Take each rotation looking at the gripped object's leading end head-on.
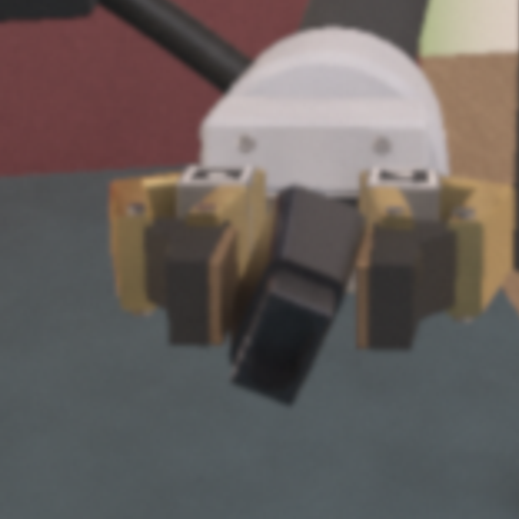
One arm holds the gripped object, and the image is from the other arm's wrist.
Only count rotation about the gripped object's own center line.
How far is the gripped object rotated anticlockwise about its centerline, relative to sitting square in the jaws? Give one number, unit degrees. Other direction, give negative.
-23
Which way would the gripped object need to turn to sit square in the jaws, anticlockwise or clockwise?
anticlockwise
